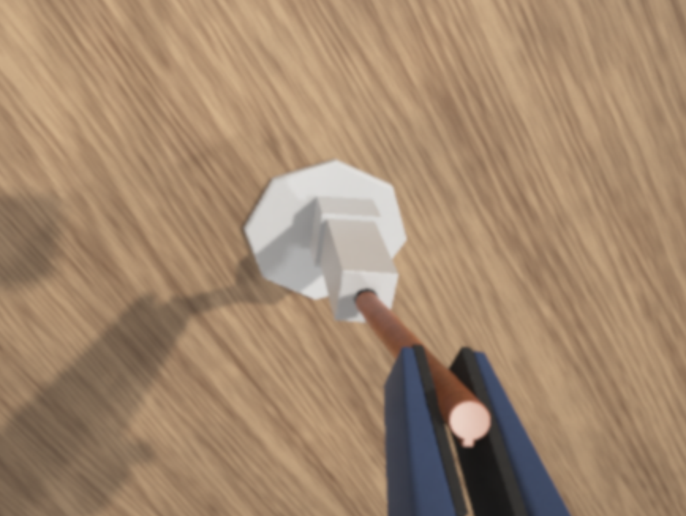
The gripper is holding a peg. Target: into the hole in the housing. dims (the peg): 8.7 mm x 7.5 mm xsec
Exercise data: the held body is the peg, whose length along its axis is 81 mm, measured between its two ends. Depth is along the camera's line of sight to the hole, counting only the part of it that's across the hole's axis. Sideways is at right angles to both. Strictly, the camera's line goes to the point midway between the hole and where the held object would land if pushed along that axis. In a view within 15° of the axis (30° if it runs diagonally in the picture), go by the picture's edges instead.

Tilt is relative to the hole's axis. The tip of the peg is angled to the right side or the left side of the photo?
It is angled to the left side.

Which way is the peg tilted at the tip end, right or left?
Left

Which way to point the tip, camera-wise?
Toward the camera.
